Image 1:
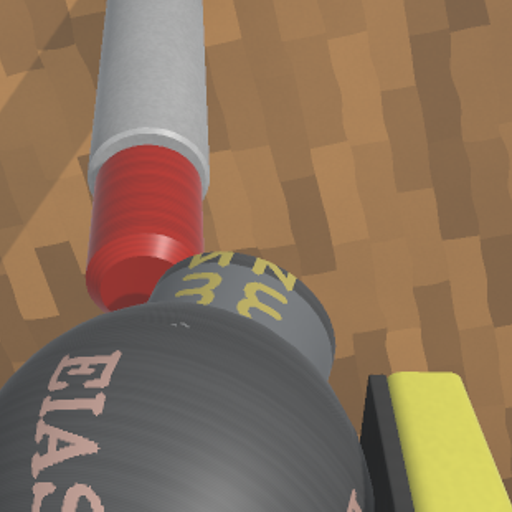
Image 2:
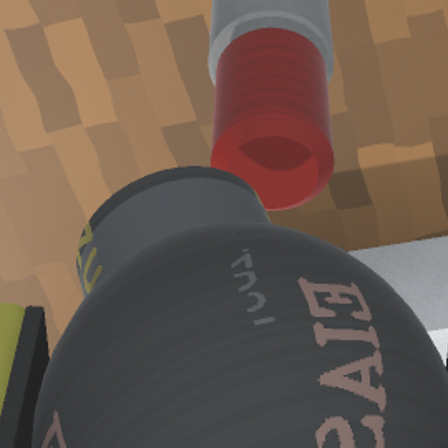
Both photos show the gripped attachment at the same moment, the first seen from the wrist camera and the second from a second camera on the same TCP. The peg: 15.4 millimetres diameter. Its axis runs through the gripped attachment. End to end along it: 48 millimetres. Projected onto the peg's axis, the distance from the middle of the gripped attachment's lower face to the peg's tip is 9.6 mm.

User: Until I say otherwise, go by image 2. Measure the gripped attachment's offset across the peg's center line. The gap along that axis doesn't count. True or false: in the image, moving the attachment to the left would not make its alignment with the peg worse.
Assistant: False

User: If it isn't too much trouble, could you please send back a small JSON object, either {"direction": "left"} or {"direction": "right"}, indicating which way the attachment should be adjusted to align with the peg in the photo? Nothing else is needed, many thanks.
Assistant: {"direction": "right"}

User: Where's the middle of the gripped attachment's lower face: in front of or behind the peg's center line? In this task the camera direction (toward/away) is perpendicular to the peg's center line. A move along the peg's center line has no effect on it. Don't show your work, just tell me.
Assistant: Behind

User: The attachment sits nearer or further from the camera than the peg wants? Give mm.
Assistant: Further, 3.1 mm.

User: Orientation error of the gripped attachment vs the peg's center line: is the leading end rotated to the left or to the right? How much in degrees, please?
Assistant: Left, 18°

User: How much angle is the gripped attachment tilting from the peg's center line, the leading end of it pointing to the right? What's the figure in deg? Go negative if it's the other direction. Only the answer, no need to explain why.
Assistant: -18

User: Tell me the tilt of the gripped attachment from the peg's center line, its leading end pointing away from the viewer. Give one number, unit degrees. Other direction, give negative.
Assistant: -1
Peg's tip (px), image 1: (144, 290)
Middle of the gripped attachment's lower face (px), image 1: (241, 328)
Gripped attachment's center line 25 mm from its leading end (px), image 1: (176, 488)
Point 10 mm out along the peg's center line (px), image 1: (142, 346)
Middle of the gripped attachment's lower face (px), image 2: (172, 242)
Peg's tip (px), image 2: (272, 173)
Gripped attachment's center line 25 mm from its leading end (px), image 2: (234, 410)
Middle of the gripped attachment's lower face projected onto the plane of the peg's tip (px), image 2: (177, 189)
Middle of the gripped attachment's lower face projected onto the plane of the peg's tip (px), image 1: (237, 275)

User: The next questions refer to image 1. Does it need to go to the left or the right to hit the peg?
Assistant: left

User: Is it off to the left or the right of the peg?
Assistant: right
